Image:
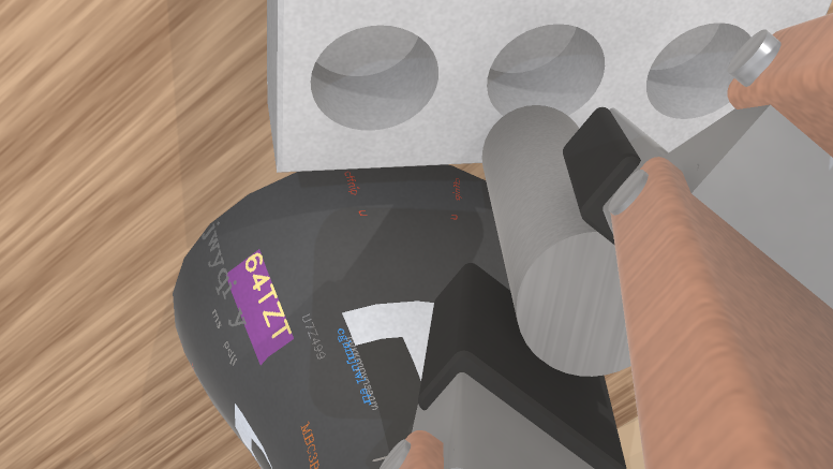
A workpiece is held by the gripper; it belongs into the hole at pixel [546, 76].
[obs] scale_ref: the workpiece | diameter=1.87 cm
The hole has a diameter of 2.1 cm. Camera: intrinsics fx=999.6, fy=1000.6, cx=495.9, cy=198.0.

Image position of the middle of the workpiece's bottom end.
x=534, y=156
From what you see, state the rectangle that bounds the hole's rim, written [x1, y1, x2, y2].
[486, 24, 604, 124]
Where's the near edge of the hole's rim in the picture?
x=527, y=31
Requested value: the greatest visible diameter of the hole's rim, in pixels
123
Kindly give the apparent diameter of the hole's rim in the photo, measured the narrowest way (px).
93
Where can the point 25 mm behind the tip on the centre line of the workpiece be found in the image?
x=553, y=202
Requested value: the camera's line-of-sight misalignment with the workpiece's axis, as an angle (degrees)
18
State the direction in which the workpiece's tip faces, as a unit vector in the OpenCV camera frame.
[-0.08, -0.32, 0.94]
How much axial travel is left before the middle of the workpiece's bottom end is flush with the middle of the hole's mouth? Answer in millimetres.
4.3 mm
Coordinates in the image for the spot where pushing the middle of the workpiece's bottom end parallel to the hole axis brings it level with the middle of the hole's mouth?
x=528, y=141
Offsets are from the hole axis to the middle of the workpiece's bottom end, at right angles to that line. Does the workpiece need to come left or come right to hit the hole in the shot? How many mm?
Right, 7.5 mm
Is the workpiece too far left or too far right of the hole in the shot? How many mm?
Left, 7.5 mm
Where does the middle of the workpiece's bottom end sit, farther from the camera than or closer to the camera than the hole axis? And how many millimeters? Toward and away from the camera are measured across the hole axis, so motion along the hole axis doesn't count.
12.1 mm farther
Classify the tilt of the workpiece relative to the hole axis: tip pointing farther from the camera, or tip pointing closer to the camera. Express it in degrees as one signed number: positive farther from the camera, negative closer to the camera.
27
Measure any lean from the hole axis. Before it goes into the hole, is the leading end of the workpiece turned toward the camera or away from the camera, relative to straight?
away
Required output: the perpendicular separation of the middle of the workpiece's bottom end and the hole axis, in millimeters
14.3
